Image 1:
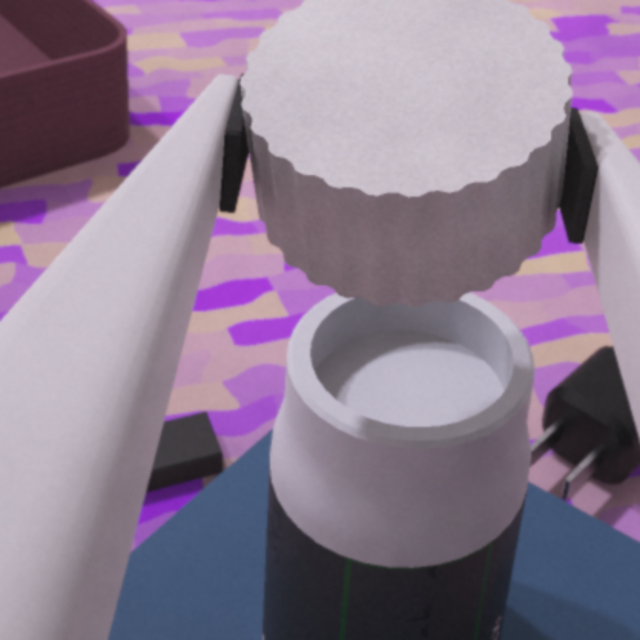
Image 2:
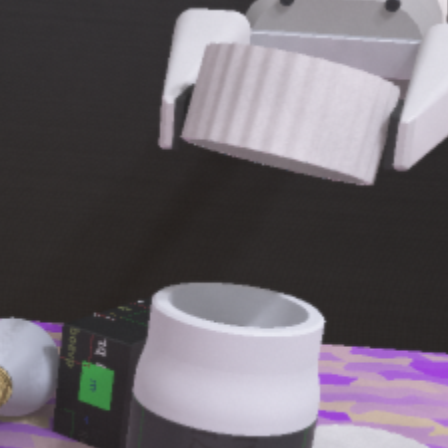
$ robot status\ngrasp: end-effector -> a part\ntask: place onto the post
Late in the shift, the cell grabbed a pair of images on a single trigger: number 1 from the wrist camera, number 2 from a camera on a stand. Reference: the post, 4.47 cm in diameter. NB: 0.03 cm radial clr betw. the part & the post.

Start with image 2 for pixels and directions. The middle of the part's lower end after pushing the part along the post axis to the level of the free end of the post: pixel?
(254, 304)

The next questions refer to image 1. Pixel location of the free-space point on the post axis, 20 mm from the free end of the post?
(422, 262)

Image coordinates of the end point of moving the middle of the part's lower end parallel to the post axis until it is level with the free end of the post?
(391, 365)

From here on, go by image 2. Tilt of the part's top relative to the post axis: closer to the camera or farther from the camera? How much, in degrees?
Farther, 13 deg

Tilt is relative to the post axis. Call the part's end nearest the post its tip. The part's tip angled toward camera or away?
toward

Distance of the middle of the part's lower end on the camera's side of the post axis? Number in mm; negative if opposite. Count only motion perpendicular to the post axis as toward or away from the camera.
-3

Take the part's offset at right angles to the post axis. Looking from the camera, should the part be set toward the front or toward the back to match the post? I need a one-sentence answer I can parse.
It should be set toward the front.

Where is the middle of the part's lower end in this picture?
(275, 161)

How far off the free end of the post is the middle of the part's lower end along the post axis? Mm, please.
38 mm

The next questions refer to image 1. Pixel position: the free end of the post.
(412, 352)

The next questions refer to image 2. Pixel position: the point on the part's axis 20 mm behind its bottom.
(297, 83)

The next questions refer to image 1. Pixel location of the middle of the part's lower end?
(410, 184)

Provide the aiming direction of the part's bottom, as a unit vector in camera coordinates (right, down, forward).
[-0.02, 0.75, 0.66]

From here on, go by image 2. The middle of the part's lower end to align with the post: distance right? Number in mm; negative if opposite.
-4

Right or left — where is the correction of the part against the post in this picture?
Left

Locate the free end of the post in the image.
(237, 305)

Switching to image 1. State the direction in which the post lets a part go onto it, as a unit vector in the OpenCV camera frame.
[-0.11, 0.88, 0.46]

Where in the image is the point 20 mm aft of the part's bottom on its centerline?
(408, 93)
